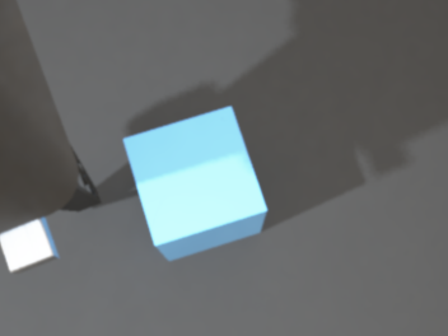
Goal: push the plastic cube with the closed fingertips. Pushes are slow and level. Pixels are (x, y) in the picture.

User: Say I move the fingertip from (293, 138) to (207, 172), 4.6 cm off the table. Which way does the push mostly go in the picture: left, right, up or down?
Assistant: left

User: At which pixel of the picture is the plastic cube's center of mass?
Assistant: (197, 189)

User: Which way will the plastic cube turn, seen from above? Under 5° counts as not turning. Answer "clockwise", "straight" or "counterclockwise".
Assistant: straight
